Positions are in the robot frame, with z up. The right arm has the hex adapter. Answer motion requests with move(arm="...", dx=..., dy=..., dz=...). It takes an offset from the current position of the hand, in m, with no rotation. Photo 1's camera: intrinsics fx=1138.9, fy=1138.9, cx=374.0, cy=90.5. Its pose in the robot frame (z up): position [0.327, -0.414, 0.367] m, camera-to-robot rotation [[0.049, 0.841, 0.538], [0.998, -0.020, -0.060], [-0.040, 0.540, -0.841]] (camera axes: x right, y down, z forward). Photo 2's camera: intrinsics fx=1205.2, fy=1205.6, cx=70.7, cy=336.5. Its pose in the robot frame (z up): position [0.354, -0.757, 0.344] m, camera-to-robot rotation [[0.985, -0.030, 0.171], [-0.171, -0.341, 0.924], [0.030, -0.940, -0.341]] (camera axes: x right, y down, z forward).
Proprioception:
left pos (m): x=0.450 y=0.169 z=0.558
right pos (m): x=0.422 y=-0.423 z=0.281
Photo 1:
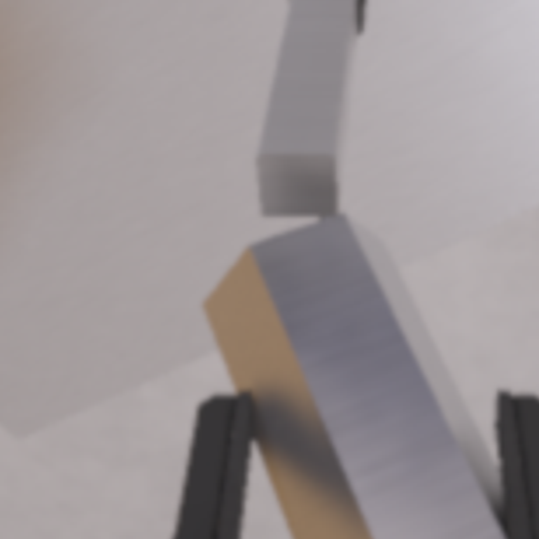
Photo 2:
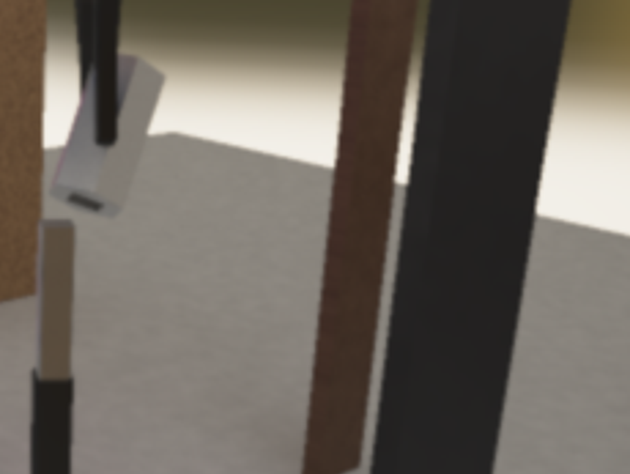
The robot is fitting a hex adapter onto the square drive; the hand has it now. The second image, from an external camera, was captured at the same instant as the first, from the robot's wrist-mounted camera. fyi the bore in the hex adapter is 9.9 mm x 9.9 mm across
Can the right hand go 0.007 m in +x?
move(arm="right", dx=0.007, dy=0.000, dz=0.000)
